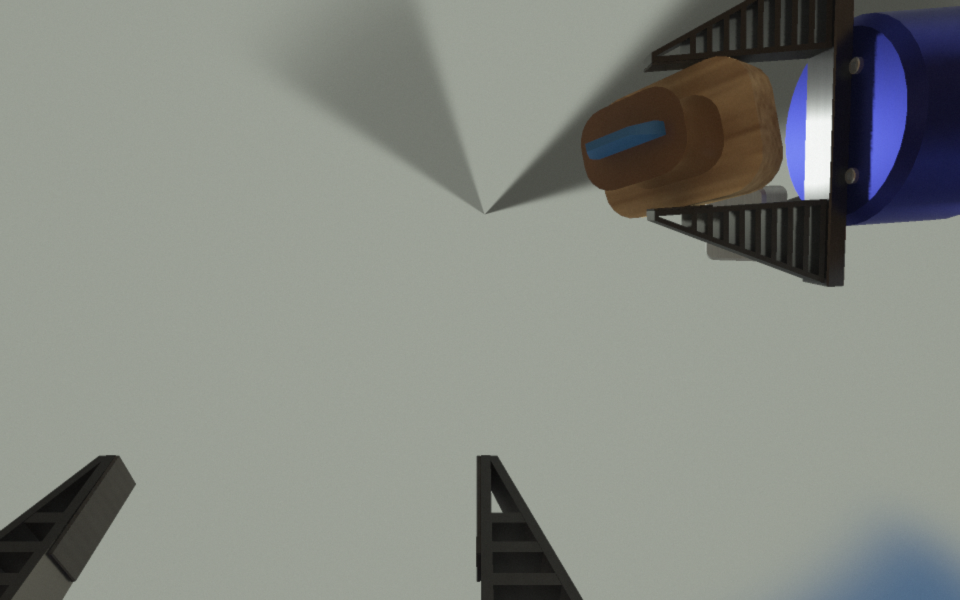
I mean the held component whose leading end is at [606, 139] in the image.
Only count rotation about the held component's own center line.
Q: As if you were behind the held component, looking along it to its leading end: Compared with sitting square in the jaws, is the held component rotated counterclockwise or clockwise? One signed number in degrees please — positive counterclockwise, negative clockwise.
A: -10
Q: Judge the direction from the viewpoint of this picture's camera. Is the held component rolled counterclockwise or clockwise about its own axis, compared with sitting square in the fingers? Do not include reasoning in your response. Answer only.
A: counterclockwise
